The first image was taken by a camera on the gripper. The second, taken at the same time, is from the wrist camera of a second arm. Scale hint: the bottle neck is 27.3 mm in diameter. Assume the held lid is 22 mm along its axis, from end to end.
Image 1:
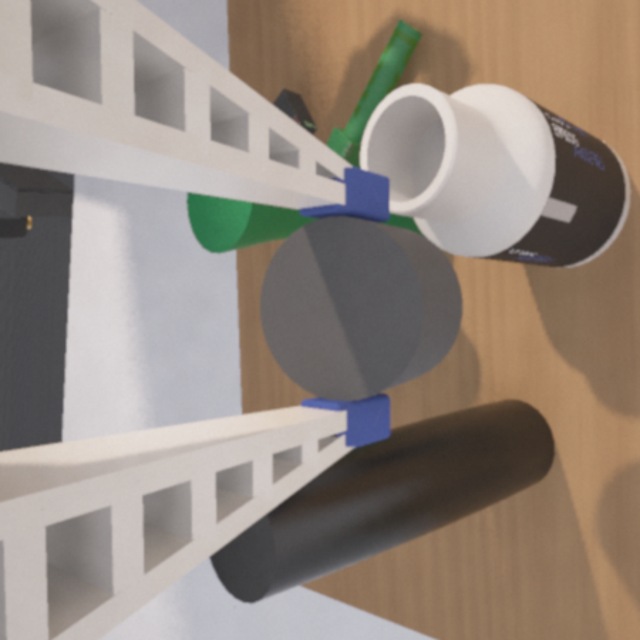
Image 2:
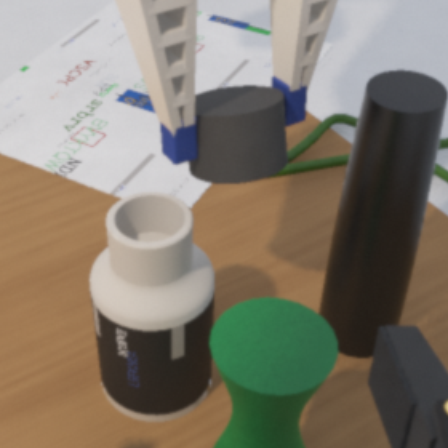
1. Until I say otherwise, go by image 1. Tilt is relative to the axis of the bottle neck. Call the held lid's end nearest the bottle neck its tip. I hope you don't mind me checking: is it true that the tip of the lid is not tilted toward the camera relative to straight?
Yes

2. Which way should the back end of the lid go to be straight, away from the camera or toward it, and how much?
Away from the camera, 17.8 degrees.

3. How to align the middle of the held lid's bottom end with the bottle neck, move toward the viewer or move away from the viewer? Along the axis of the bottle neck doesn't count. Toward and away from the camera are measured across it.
away

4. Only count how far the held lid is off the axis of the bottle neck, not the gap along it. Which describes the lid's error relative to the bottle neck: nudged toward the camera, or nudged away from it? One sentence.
It's nudged toward the camera.

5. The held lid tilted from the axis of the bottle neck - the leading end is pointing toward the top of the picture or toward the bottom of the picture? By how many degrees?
1.3° down
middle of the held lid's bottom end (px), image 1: (389,305)
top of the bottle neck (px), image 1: (404,149)
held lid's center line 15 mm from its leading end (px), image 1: (355,308)
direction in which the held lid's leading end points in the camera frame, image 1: [0.35, -0.08, 0.93]
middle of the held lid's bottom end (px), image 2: (238,165)
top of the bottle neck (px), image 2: (149,217)
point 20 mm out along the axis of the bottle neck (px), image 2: (147,166)
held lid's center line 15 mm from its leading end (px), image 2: (233,121)
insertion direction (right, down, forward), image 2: [0.03, 0.73, 0.68]
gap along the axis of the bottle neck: 0.66 cm
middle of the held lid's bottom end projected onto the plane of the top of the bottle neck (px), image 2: (237,181)
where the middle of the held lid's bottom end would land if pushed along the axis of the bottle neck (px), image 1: (410,305)

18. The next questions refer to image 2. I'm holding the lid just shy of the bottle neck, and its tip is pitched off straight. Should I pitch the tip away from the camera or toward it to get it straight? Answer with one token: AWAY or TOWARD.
AWAY

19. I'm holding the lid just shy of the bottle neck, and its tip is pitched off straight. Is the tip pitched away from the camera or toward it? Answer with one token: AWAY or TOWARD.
TOWARD
